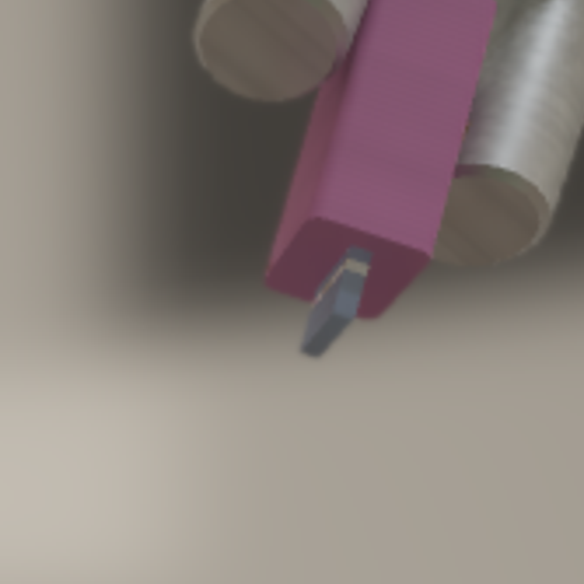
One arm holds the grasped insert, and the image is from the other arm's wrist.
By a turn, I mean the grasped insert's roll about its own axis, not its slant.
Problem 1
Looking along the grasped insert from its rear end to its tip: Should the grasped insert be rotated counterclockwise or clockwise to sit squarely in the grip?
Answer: Counterclockwise
